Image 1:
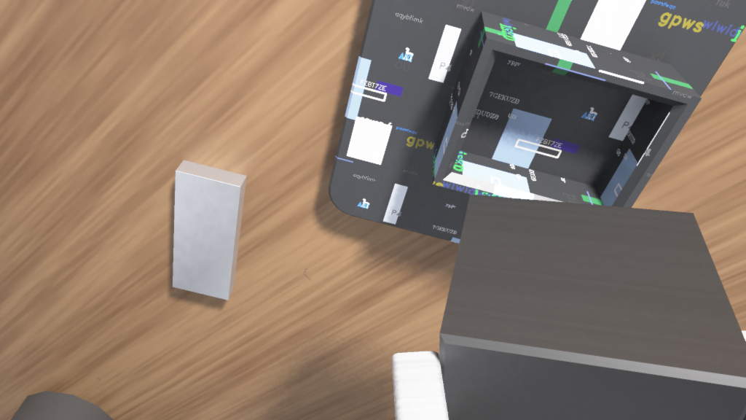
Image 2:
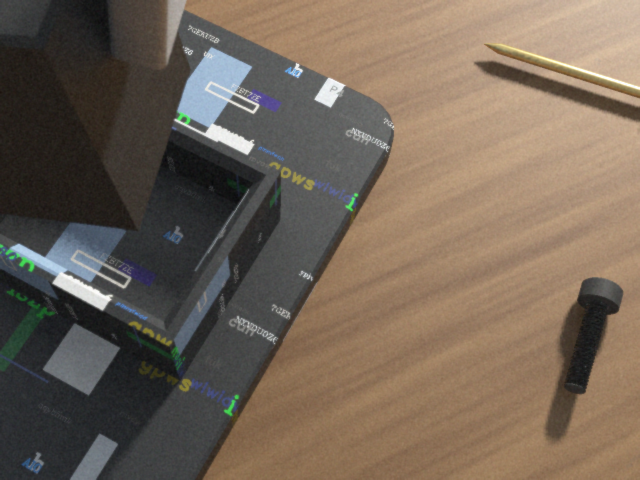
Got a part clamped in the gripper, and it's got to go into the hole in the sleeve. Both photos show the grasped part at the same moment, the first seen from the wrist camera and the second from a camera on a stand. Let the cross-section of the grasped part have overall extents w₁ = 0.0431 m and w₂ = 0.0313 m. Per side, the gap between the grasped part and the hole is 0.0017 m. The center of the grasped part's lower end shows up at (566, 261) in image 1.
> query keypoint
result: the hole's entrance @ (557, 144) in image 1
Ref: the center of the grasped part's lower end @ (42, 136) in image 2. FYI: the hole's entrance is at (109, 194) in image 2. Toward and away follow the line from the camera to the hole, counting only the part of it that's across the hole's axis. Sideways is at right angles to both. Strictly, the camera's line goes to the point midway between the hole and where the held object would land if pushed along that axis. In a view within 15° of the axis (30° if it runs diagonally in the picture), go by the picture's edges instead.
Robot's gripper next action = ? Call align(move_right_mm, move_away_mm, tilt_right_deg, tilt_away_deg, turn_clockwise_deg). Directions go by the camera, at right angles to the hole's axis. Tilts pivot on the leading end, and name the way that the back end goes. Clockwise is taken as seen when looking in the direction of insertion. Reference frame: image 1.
align(5.9, -7.5, 7, 6, 17)

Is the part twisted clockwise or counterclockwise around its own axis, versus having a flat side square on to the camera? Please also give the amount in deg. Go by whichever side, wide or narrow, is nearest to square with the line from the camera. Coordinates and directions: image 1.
9° clockwise
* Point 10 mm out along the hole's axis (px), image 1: (563, 163)
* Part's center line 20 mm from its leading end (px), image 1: (569, 324)
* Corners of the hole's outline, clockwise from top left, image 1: (497, 59), (676, 109), (608, 217), (451, 175)
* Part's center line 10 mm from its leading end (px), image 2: (20, 98)
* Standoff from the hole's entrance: 36.9 mm
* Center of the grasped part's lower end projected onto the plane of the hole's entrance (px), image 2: (82, 231)
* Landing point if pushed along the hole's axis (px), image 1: (542, 174)
